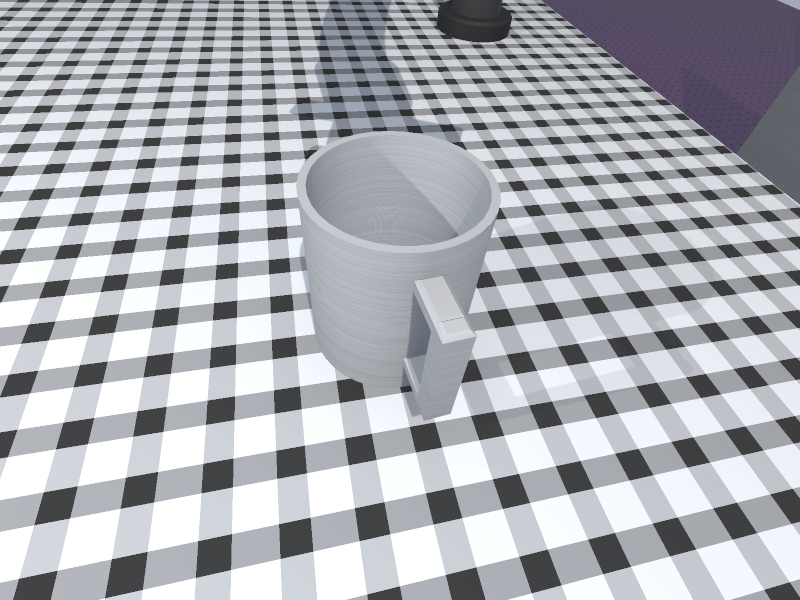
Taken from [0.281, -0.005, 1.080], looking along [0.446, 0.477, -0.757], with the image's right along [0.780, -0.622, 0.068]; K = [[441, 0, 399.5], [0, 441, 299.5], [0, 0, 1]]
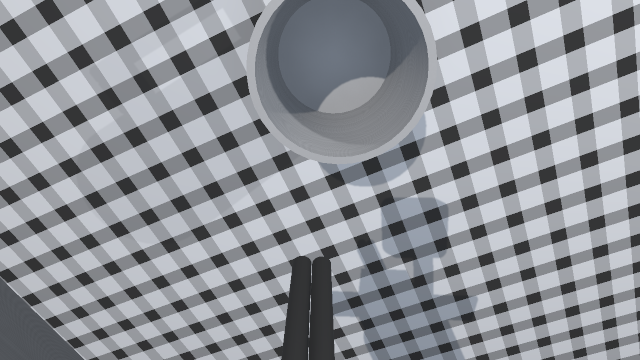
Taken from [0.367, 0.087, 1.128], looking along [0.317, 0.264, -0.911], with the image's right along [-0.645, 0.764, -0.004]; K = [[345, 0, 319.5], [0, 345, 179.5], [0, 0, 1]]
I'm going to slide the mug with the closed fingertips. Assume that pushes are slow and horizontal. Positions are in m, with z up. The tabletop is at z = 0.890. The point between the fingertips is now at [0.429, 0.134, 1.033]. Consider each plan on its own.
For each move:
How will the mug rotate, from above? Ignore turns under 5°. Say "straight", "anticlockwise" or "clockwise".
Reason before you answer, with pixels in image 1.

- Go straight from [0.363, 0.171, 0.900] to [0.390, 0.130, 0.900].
Center of mass: [396, 283]
Path: [300, 251] to [380, 274]
Looking along the push, its line passes 0.029 m left of the center of mass.
Pushing on the left turns it clockwise.
Answer: clockwise

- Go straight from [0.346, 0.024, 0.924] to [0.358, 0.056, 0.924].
Center of mass: [396, 283]
Path: [461, 450] to [428, 371]
The line of the push goes through the center of mass.
That leaves almost no lever to turn it.
Answer: straight

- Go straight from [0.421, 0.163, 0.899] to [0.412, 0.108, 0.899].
Center of mass: [396, 283]
Path: [389, 224] to [435, 281]
Looking along the push, its line passes 0.035 m left of the center of mass.
Pushing on the left turns it clockwise.
Answer: clockwise

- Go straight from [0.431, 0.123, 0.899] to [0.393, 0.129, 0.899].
Center of mass: [396, 283]
Path: [442, 254] to [387, 274]
Looking along the push, its line passes 0.031 m right of the center of mass.
Pushing on the right turns it counterclockwise.
Answer: anticlockwise

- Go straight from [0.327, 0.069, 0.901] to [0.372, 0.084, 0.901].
Center of mass: [396, 283]
Path: [350, 415] to [407, 342]
Looking along the push, its line passes 0.014 m right of the center of mass.
Pushing on the right turns it counterclockwise.
Answer: anticlockwise

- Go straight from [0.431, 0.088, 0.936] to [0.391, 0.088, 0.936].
Center of mass: [396, 283]
Path: [501, 239] to [441, 272]
Looking along the push, its line passes 0.013 m left of the center of mass.
Pushing on the left turns it clockwise.
Answer: clockwise
